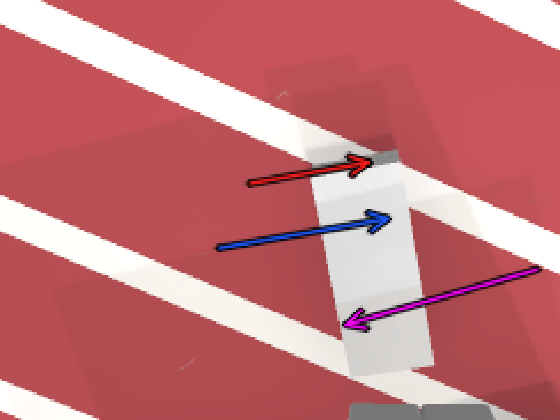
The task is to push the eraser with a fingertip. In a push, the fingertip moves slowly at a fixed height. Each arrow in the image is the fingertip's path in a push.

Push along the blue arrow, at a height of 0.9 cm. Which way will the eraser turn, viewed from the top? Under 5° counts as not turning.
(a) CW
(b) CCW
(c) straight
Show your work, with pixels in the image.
The push goes from (218, 248) to (387, 218).
In the image, it goes mostly right.
The center of mass is at (373, 265).
The push's line passes above the center of mass.
Pushing right, above the center of mass, turns it clockwise.
Answer: a
